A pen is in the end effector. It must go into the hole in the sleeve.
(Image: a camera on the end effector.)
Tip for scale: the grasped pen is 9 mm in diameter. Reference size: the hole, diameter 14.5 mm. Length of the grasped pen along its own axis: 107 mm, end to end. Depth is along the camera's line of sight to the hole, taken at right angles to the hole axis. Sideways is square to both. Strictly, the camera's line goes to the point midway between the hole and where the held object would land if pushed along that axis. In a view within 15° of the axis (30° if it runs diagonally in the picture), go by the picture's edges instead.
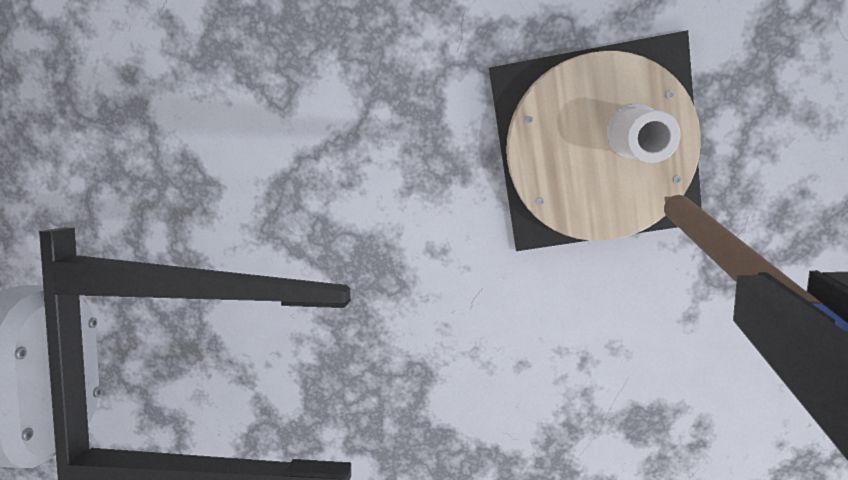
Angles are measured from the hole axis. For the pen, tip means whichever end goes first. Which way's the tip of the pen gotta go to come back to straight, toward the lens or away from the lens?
Away
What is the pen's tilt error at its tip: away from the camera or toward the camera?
The tip is off by 3° toward the camera.
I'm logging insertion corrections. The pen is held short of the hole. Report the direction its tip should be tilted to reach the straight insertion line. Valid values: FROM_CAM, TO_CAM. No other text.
FROM_CAM
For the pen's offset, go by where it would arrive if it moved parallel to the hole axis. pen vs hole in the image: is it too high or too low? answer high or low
low
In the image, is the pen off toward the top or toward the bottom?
Bottom
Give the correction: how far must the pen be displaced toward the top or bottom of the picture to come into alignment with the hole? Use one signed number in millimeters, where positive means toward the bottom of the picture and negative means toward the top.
-20 mm
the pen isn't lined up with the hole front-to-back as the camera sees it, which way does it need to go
back, away from the camera
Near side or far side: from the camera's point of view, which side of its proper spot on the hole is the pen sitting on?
Near side
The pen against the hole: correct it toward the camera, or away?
away
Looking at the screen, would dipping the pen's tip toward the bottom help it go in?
Yes
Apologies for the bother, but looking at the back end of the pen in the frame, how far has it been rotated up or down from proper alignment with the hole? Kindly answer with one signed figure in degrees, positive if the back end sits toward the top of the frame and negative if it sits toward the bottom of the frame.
-5°
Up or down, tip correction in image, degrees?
Down 5°
